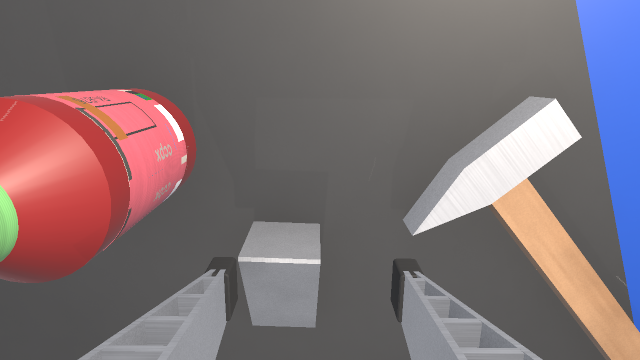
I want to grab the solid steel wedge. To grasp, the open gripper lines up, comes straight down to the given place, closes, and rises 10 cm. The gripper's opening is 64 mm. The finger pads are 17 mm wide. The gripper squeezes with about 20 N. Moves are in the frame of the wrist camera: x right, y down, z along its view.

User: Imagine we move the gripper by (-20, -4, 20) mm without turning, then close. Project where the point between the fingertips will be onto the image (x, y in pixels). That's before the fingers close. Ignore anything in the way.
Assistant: (271, 260)

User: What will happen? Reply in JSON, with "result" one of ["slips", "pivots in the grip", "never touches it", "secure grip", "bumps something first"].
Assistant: {"result": "secure grip"}
